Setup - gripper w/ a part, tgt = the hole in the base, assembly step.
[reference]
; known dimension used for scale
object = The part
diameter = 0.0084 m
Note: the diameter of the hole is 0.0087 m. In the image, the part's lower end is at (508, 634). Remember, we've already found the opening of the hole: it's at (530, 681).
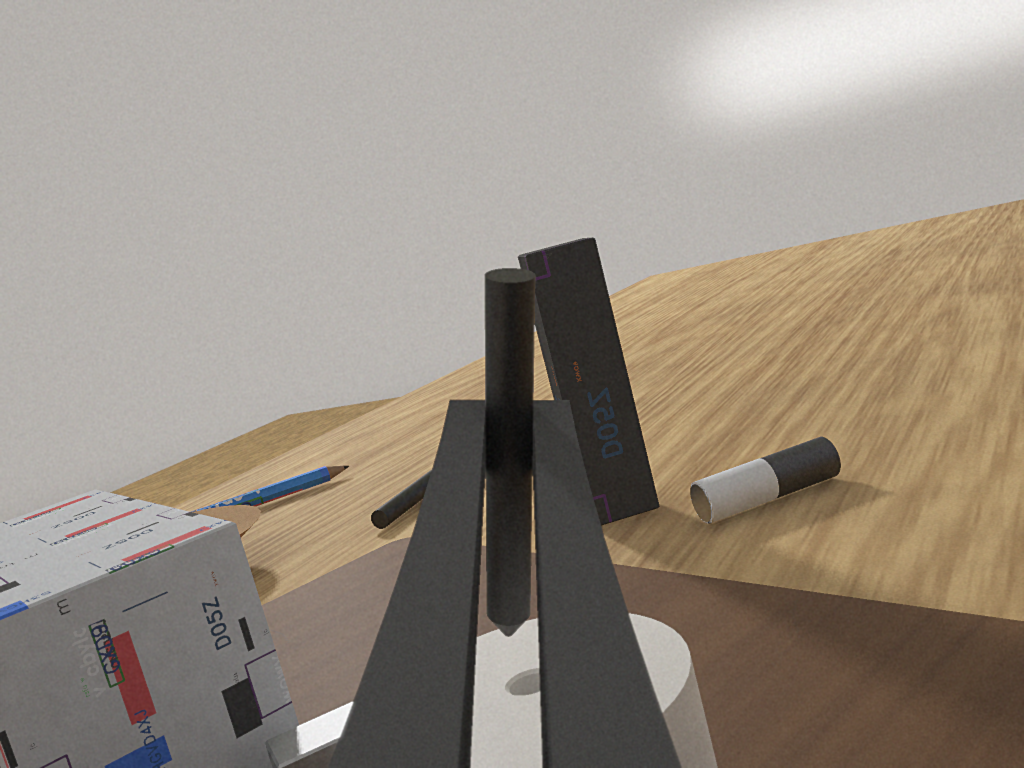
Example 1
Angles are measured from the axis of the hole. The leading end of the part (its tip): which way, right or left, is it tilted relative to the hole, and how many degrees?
Left, 13°
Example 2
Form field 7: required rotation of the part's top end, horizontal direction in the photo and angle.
Left, 13°
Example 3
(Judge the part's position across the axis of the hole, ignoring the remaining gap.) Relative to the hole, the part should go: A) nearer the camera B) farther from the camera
A
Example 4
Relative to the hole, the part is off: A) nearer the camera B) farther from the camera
B
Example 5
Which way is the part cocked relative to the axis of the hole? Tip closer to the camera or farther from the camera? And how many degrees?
Farther, 15°
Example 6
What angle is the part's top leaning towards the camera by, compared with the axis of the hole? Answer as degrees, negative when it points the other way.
15
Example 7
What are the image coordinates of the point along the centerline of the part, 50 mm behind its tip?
(509, 395)
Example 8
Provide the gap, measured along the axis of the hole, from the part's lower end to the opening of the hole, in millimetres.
7.9 mm
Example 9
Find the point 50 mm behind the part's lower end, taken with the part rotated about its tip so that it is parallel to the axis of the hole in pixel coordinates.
(440, 385)
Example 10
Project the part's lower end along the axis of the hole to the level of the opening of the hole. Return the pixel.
(518, 671)
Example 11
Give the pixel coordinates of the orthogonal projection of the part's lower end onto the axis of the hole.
(520, 643)
